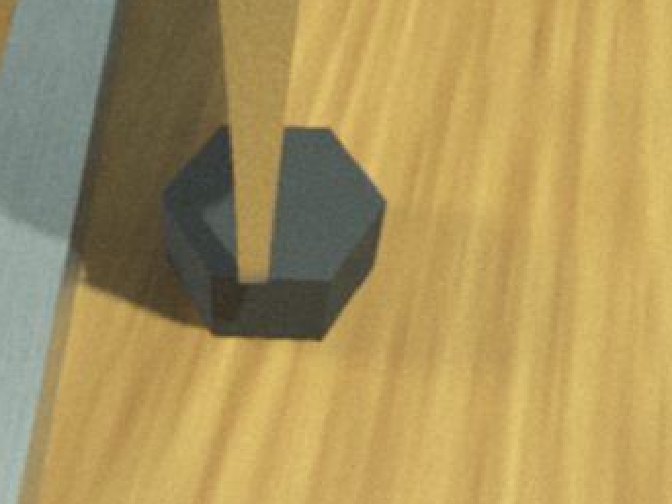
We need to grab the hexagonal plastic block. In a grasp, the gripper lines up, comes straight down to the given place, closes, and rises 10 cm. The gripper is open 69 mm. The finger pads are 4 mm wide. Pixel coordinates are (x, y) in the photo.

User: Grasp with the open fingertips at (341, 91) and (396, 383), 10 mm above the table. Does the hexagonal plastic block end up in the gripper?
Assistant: No.
